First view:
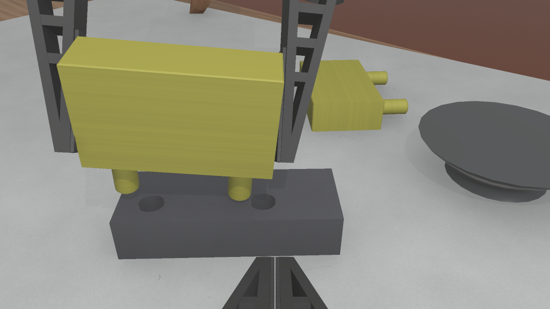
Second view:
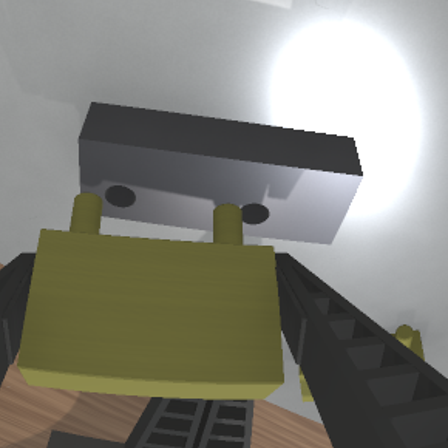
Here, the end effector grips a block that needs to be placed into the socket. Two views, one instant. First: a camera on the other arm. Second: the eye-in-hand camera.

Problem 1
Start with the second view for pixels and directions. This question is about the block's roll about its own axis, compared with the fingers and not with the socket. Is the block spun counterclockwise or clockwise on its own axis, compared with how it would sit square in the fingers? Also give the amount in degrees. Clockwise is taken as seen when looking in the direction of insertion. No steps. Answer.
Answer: clockwise, 5°

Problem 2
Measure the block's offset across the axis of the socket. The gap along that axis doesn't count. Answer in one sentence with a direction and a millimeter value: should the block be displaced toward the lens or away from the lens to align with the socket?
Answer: It should be displaced 2.7 mm away from the lens.

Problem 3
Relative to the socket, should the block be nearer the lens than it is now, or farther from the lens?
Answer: Farther

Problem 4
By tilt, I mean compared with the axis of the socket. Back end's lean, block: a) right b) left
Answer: a

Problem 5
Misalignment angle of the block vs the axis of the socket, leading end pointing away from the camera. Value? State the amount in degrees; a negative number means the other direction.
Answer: -8

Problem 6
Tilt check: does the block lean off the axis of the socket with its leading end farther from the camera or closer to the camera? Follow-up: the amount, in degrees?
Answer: closer, 8°
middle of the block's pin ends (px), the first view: [183, 190]
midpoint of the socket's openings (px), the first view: [207, 202]
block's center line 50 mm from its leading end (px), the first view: [177, 67]
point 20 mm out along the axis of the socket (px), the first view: [202, 155]
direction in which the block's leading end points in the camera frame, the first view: [-0.09, 0.76, 0.65]
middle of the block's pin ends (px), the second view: [158, 205]
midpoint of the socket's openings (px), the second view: [187, 205]
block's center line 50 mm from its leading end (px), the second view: [150, 376]
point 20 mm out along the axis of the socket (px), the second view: [181, 260]
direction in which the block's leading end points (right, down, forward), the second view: [0.04, -0.75, 0.66]
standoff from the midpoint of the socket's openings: 0.37 cm
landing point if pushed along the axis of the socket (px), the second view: [159, 195]
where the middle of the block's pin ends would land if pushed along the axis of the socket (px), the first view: [184, 198]
